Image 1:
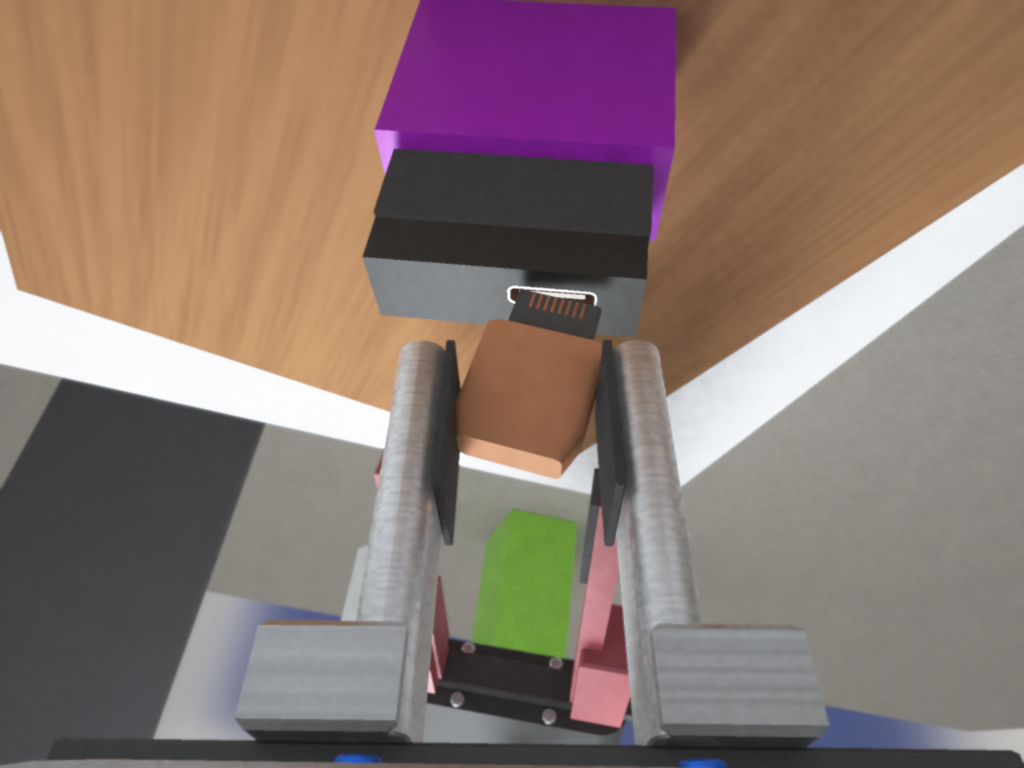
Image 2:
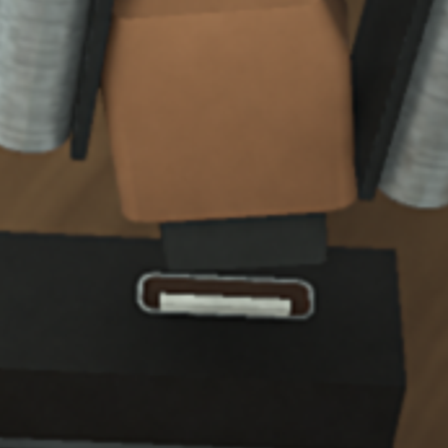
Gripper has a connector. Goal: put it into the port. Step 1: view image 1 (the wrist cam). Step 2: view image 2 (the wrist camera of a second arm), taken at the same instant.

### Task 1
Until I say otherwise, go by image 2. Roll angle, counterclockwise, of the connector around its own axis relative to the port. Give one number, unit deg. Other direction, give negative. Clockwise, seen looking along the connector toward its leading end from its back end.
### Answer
-1
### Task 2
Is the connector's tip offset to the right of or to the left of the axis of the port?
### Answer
right
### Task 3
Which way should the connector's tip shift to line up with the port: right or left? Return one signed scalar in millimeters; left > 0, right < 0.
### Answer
2
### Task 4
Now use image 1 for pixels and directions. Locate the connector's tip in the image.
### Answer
[559, 303]
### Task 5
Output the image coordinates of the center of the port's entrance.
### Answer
[551, 297]
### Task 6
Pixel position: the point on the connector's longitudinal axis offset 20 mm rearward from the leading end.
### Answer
[531, 387]
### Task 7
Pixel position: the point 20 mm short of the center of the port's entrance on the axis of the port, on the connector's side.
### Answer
[541, 381]
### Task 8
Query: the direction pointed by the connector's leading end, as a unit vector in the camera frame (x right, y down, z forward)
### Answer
[0.29, -0.82, 0.49]
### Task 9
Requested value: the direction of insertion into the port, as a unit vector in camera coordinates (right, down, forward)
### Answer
[0.13, -0.85, 0.51]
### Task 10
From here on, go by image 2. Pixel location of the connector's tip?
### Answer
[246, 255]
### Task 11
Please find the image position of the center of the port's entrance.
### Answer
[226, 296]
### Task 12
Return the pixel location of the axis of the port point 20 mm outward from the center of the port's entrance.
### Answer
[242, 152]
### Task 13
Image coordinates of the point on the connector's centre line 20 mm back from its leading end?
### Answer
[230, 107]
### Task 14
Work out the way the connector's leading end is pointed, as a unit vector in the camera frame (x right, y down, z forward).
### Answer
[0.11, 0.60, 0.79]
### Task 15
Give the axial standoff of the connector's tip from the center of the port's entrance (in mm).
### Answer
3
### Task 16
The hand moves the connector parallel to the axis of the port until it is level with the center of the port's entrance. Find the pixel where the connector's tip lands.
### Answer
[243, 277]
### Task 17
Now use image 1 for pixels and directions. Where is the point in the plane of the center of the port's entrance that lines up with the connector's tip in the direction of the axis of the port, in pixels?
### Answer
[561, 290]
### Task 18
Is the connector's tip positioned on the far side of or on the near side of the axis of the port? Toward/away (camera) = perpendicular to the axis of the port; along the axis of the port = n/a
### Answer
near side
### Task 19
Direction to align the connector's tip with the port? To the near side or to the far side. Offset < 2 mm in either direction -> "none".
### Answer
far side
